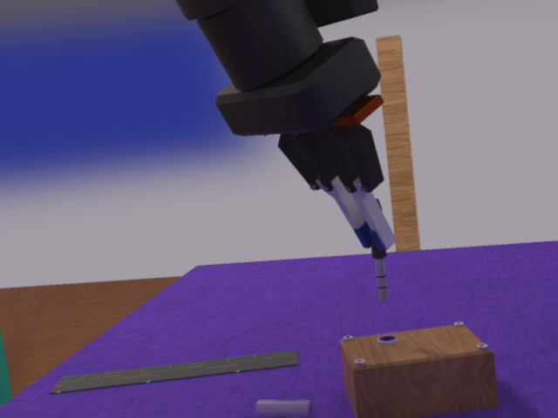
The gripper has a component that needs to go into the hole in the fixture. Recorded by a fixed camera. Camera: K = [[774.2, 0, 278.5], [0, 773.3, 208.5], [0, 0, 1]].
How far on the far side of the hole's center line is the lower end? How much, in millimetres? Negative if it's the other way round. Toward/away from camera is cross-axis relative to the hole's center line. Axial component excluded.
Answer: -0.1
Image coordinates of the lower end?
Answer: [383, 300]
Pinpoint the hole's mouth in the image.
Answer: [387, 338]
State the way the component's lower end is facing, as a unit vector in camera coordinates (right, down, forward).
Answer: [0.11, 0.99, 0.13]
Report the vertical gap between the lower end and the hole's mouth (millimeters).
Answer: 26.5
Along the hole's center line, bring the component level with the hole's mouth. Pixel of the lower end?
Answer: [387, 338]
